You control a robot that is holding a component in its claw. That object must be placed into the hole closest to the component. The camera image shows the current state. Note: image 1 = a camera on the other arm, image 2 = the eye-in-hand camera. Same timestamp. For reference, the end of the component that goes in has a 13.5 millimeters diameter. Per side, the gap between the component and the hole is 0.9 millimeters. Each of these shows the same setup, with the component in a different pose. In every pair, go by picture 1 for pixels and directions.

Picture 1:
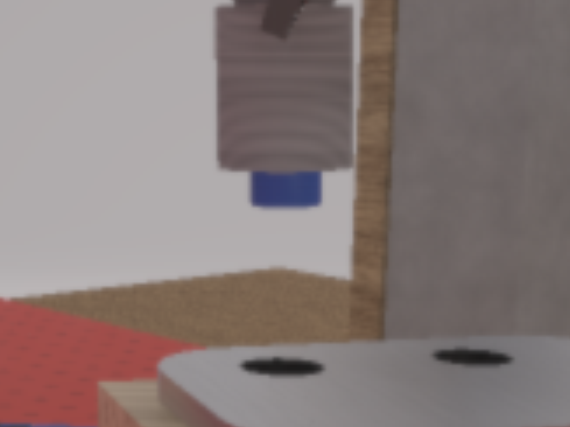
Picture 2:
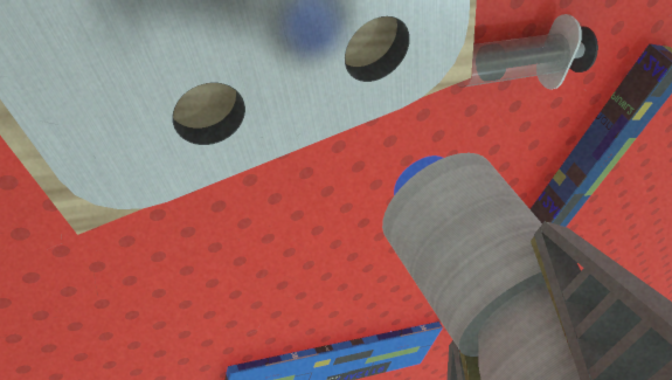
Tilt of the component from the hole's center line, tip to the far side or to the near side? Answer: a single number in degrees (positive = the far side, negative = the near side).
0
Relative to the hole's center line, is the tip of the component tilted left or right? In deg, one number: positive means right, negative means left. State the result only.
2
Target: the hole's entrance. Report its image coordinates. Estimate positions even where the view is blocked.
(282, 366)
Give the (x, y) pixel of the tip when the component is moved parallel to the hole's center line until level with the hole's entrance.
(281, 352)
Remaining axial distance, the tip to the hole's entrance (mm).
29 mm

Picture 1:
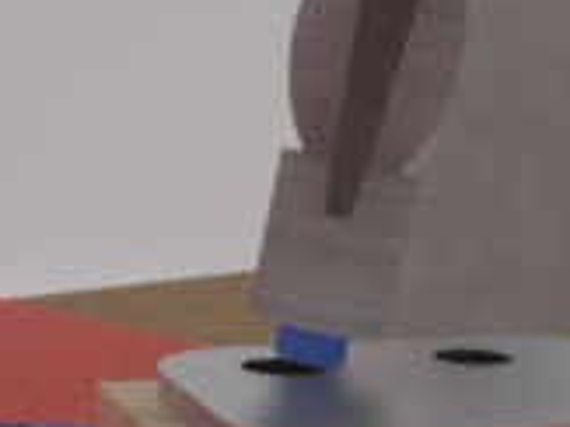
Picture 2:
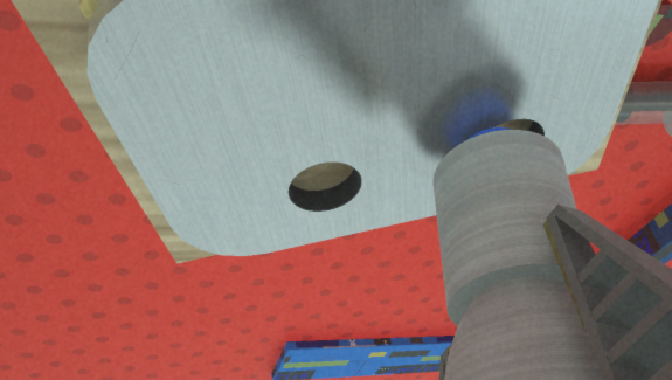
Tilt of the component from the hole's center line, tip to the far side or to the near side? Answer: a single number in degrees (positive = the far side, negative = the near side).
-2
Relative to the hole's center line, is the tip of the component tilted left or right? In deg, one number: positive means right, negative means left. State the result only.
-11
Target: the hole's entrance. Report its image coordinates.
(282, 366)
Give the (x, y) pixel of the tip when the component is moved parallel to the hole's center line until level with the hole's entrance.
(307, 368)
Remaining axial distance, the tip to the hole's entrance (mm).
2 mm
